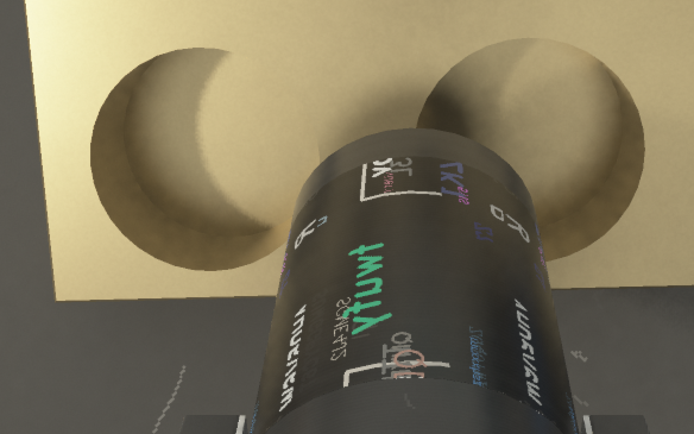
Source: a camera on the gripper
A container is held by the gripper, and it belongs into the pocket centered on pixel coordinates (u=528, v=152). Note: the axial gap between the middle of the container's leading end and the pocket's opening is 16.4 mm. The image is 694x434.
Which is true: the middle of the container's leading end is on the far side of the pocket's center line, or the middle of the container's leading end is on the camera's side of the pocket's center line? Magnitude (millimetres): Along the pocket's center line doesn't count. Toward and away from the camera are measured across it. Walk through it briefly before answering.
Leading end at [414, 226], pocket at [528, 152]
Gap along the axis ≈ 16.4 mm
Pushed straight in, it lands at [415, 200]
Its miss has a component of 26.7 px away from the camera
Scale that way ≈ 4.75 px/mm
Offset = 26.7 / 4.75 = 5.6 mm
Answer: far side, 5.6 mm

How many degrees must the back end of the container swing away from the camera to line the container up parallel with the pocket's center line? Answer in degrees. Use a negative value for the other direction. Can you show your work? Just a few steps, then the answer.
If it were straight, the container would be seen about 19° from end-on
It's seen about 37° from end-on
Its back end leans 37 - 19 = 18° away from the camera, so its leading end points towards the camera
Answer: -18
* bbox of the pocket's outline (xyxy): [413, 38, 643, 262]
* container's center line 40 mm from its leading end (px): [414, 391]
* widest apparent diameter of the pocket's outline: 232 px
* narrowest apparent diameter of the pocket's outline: 223 px
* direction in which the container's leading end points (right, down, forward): [0.00, -0.47, 0.88]
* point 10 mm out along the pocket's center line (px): [534, 165]
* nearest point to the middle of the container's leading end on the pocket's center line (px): [538, 174]
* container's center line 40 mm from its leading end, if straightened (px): [411, 317]
